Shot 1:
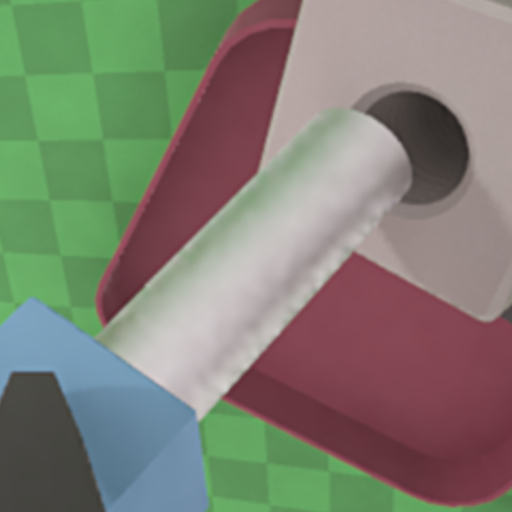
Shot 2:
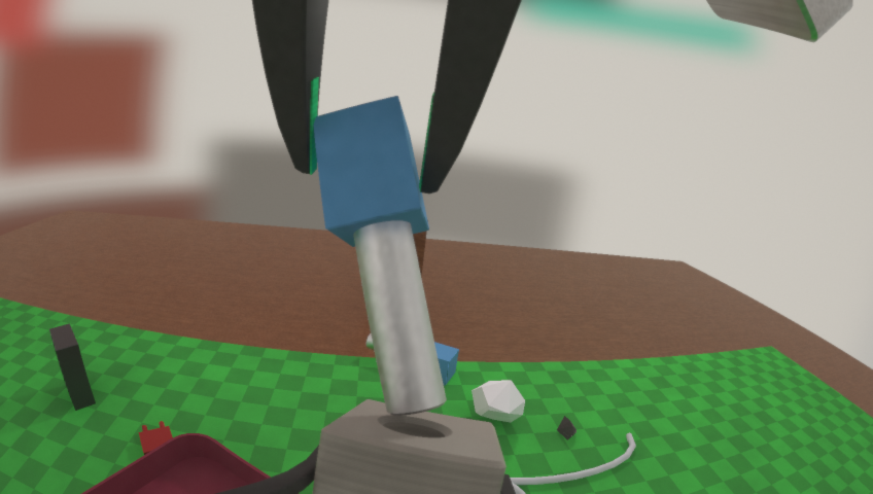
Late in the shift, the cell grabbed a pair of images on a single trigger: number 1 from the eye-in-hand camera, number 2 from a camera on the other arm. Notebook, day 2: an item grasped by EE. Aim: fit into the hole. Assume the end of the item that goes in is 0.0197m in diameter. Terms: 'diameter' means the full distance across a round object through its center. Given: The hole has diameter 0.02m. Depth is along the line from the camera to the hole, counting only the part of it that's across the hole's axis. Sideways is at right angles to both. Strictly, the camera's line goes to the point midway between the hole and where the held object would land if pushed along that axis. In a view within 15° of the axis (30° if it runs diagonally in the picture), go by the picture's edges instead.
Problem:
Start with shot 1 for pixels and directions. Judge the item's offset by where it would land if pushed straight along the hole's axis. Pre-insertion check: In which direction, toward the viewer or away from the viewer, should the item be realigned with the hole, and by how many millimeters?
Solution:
Toward the viewer, 4 mm
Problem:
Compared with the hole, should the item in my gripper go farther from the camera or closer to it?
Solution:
It should go closer to the camera.
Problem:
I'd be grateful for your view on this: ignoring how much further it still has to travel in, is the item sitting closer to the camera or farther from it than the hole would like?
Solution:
farther
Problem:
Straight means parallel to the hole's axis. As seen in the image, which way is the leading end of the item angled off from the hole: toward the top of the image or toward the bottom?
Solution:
top
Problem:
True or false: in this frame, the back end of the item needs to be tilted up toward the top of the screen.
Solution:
True
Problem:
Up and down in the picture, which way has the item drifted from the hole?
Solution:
Up
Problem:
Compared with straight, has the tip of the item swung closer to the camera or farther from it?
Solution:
closer
